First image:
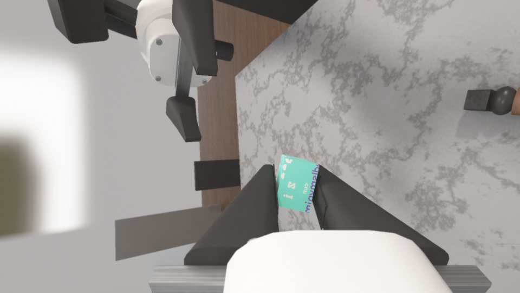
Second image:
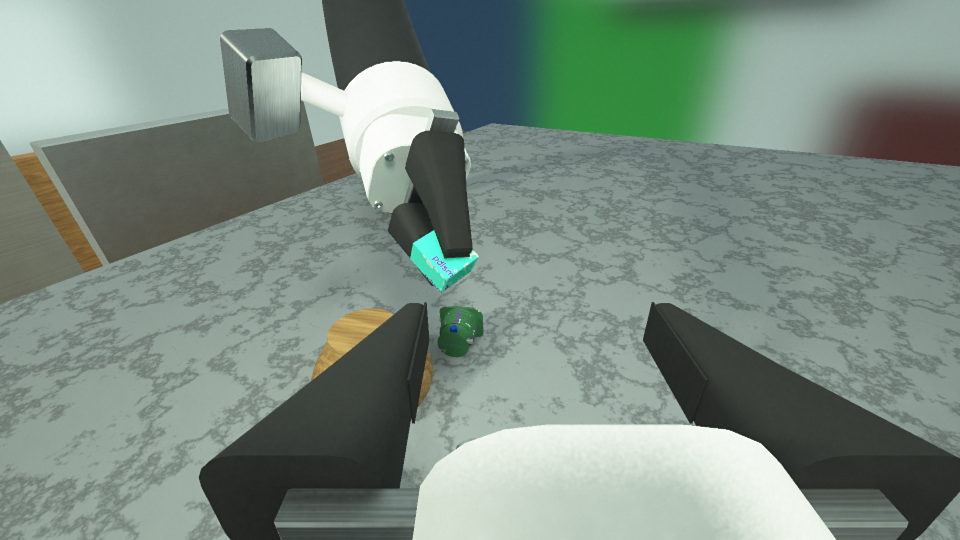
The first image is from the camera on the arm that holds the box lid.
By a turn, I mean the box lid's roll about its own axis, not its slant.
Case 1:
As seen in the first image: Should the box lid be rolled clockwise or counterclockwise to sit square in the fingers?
Counterclockwise
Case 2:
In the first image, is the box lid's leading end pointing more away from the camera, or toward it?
Away
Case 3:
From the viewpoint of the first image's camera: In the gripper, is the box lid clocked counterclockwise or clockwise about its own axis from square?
Clockwise
